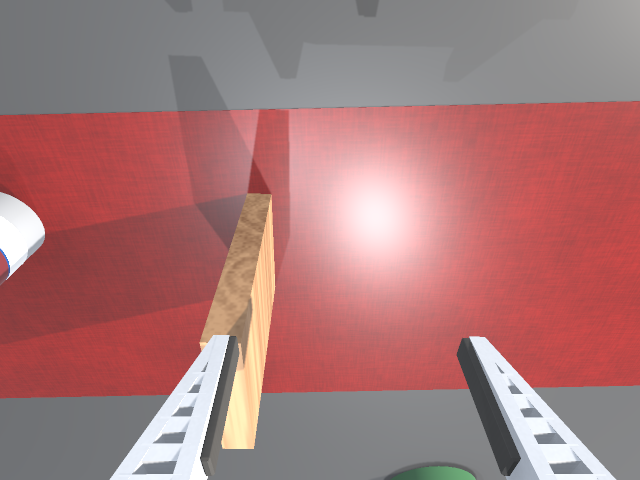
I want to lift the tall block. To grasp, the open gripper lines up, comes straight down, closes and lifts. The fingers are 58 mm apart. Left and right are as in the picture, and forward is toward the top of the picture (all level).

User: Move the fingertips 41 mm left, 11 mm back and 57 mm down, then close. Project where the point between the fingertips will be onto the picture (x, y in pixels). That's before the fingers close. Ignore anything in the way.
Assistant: (236, 251)

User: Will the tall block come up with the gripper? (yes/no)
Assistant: yes

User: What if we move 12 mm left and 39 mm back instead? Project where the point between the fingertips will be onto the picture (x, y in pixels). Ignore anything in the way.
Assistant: (305, 425)

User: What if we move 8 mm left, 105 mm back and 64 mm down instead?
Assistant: (317, 378)

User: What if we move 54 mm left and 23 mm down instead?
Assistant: (171, 287)

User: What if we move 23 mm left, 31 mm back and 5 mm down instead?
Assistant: (272, 398)
